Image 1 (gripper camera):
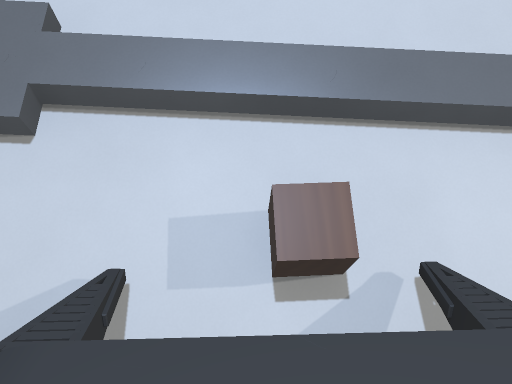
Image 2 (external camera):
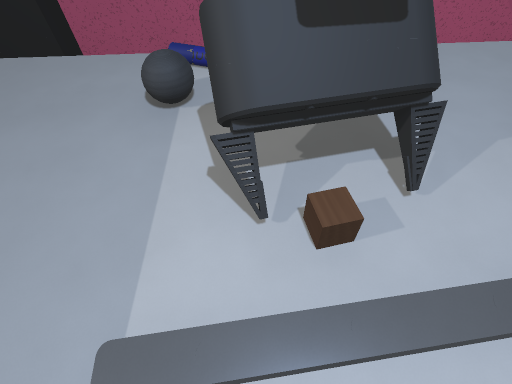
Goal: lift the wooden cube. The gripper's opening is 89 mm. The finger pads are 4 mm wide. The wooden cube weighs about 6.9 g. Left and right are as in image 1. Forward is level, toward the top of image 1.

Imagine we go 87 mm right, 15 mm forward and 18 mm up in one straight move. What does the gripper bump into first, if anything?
The wooden cube
